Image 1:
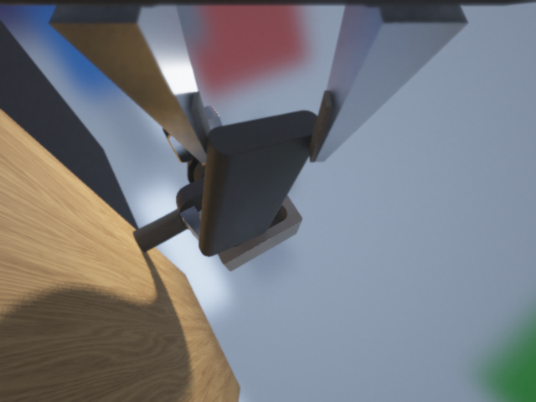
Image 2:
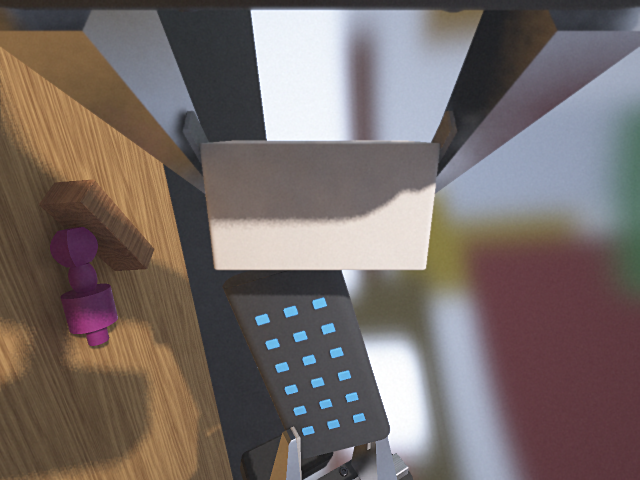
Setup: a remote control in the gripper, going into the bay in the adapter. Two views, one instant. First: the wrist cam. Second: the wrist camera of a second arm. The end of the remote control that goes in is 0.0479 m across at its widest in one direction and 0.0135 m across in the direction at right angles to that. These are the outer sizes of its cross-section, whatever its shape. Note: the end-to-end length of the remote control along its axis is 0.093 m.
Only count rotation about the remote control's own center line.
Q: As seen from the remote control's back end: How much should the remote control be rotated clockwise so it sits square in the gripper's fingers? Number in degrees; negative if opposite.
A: 29
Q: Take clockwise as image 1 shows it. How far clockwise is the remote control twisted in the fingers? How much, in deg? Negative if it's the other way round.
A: -29
